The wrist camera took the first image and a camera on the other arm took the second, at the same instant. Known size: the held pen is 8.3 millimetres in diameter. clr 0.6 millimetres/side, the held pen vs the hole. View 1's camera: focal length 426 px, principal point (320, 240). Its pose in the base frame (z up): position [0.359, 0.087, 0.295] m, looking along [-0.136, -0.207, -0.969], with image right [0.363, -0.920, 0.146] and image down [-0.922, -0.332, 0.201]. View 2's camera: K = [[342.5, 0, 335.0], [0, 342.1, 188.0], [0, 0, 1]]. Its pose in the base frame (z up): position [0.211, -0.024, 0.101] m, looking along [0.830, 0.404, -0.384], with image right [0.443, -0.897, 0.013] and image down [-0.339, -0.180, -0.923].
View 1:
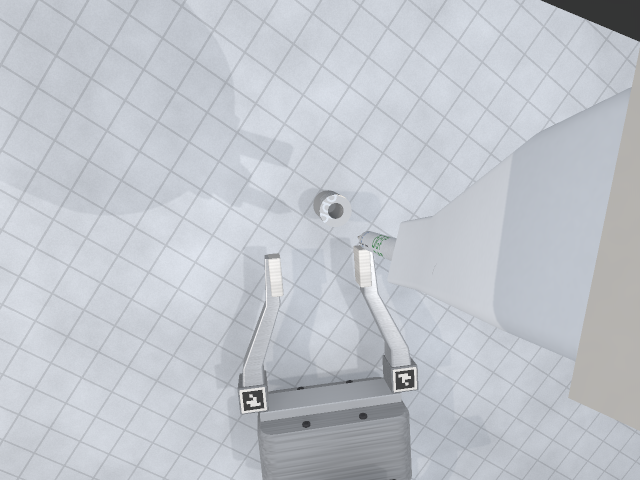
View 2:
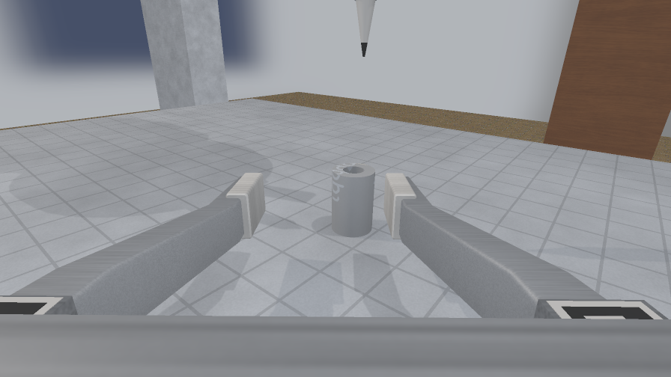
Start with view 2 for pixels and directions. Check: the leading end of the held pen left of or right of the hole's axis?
Right
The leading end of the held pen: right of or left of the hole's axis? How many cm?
0.24 cm right
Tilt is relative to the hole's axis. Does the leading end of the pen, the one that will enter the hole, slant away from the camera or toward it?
toward
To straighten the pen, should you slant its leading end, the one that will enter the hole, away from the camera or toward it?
away
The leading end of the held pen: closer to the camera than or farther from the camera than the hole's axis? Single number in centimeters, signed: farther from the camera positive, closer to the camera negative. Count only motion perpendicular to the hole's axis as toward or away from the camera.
-0.64
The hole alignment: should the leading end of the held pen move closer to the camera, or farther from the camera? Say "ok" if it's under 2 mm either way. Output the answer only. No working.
Farther
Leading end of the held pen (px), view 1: (358, 236)
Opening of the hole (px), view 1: (335, 210)
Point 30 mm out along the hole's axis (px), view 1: (346, 218)
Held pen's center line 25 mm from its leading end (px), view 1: (371, 241)
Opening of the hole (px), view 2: (353, 169)
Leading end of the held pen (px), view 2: (363, 56)
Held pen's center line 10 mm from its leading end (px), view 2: (364, 27)
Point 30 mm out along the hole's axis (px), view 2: (356, 101)
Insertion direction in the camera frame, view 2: [-0.01, 0.92, 0.38]
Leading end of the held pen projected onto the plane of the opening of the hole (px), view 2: (358, 174)
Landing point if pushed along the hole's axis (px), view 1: (339, 221)
